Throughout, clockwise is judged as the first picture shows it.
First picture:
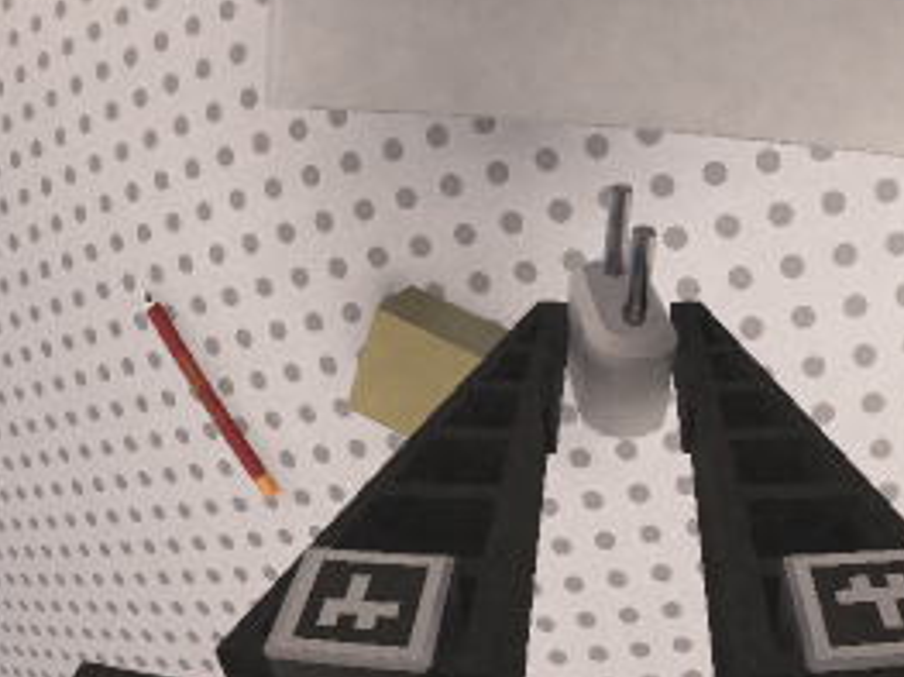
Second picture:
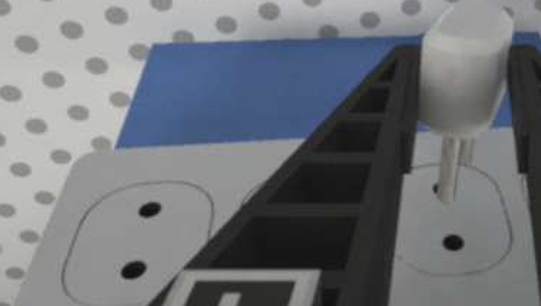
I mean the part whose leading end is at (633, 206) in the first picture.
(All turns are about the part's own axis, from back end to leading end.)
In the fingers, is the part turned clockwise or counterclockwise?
Counterclockwise
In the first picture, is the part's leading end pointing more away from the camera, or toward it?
Toward
